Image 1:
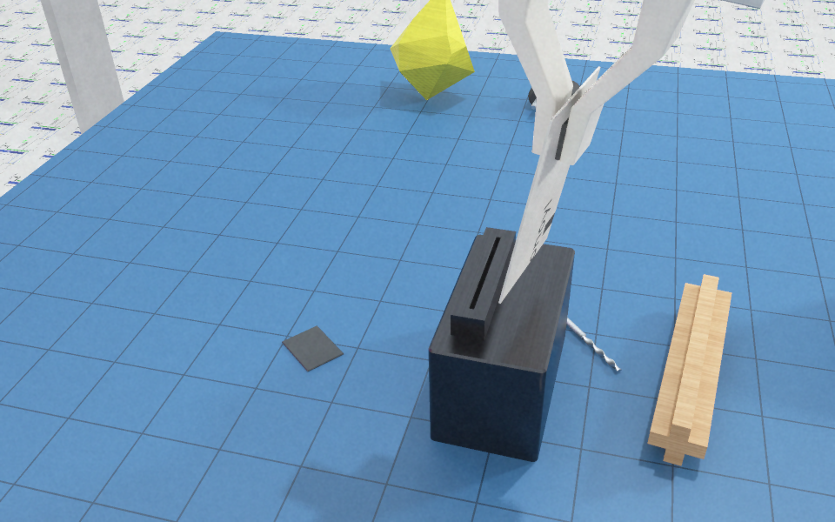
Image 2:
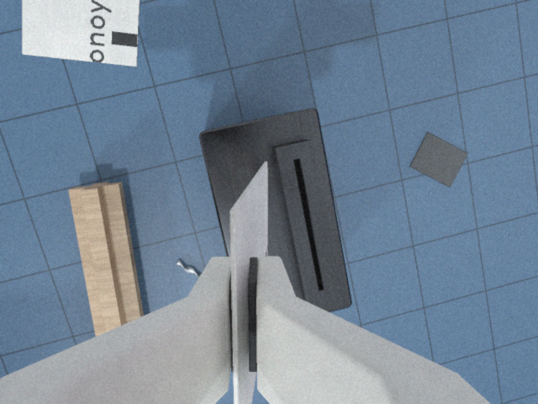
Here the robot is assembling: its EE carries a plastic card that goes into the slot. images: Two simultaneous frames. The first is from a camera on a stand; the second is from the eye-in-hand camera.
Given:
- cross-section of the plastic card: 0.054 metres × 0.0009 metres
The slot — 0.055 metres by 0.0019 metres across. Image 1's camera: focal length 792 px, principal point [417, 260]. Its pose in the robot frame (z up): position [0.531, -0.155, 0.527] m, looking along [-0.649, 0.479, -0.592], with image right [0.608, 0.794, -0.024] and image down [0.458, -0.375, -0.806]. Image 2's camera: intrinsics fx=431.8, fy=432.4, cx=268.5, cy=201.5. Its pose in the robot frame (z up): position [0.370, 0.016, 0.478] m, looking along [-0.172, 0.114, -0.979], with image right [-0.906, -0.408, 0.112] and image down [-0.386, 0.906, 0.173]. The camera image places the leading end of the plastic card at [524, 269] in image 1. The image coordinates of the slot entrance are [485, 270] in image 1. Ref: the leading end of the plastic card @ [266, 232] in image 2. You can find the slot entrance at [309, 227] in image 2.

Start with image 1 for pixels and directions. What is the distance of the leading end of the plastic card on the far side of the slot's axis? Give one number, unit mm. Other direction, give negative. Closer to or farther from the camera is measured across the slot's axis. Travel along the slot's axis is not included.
-6.8
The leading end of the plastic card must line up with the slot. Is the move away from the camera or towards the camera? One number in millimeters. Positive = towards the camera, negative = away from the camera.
-6.8
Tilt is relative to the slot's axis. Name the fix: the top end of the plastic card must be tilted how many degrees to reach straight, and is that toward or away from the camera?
3 degrees away from the camera
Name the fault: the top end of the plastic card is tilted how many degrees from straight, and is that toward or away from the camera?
3 degrees toward the camera
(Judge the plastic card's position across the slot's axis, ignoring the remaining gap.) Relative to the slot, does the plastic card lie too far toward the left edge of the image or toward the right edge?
It lies too far toward the right edge.
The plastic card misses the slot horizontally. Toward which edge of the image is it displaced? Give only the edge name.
right
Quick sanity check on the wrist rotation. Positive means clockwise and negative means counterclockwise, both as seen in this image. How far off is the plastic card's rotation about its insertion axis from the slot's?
11°
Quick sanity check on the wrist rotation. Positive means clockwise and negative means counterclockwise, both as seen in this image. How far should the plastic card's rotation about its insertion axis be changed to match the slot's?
-11°
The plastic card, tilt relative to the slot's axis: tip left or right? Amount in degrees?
Left, 10°
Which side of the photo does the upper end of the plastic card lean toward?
The right.
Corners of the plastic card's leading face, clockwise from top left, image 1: [544, 239], [545, 240], [501, 302], [499, 301]
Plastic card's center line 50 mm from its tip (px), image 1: [552, 173]
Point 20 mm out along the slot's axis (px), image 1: [486, 233]
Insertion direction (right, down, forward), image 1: [0.02, 0.81, 0.59]
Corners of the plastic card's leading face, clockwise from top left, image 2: [265, 165], [267, 165], [268, 295], [265, 295]
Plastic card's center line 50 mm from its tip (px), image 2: [253, 281]
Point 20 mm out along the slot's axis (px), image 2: [321, 240]
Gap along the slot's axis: 6.8 mm
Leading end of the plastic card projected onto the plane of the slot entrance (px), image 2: [264, 228]
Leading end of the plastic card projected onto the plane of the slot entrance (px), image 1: [523, 281]
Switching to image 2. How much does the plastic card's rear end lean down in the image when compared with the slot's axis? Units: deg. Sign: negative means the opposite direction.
1
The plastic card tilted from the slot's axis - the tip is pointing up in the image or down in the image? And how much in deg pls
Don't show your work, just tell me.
Up, 1°
